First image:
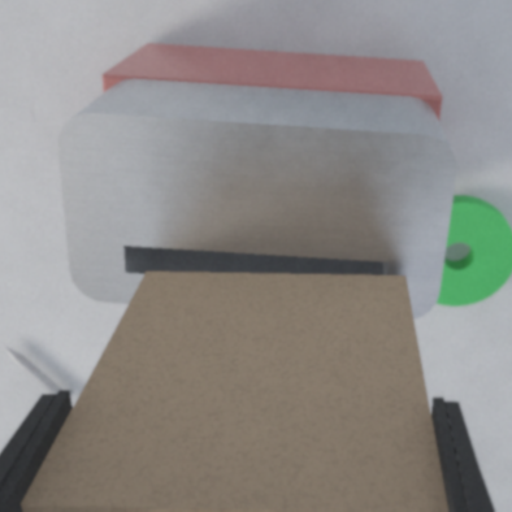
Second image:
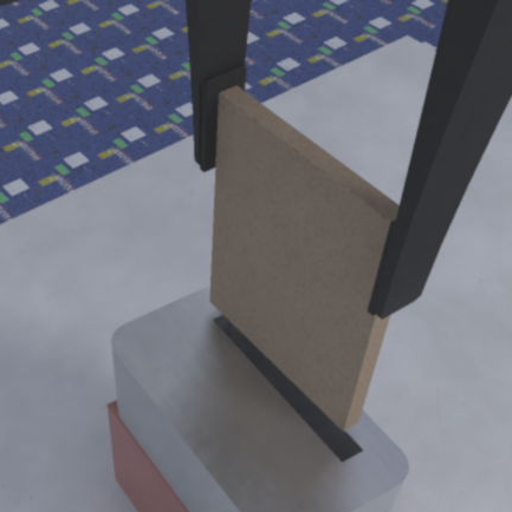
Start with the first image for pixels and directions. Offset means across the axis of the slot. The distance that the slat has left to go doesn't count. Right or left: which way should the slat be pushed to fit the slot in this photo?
It should be pushed to the left.

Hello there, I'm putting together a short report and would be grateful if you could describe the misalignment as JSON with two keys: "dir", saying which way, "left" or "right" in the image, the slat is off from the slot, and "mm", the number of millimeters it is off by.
{"dir": "right", "mm": 5.6}

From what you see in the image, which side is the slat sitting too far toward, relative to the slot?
The right

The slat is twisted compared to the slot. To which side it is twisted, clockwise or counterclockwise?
Counterclockwise

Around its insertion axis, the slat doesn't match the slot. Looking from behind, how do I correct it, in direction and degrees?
Clockwise by 3°

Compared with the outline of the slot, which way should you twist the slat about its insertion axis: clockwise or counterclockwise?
Twist it clockwise.

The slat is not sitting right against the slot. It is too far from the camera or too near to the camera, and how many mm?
Too far from the camera, by 1.2 mm.

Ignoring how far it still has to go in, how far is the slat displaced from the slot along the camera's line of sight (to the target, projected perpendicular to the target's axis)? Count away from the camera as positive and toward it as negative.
+1.2 mm
